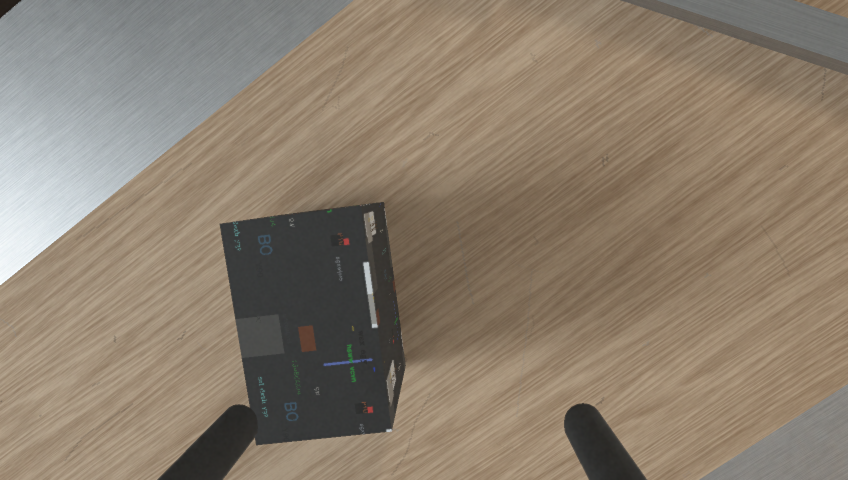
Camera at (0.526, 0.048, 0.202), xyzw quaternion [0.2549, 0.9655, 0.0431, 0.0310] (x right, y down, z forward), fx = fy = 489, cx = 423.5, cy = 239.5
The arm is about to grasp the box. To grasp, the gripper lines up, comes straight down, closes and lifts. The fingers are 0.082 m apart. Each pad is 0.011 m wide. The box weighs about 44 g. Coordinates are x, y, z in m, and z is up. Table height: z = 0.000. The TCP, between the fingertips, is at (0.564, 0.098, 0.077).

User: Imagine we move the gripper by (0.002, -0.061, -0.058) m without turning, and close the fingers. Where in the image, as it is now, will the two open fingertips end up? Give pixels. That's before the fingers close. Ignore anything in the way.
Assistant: (229, 219) and (444, 216)

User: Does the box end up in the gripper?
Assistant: Yes

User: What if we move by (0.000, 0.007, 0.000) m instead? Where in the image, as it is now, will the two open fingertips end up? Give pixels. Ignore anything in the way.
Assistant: (272, 444) and (575, 444)

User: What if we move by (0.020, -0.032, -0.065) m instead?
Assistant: (236, 302) and (440, 300)

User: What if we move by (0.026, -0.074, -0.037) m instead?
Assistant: (124, 223) and (362, 218)

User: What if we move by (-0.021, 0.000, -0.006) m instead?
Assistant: (331, 377) and (626, 375)

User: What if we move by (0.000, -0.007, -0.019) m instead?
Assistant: (270, 376) and (537, 374)
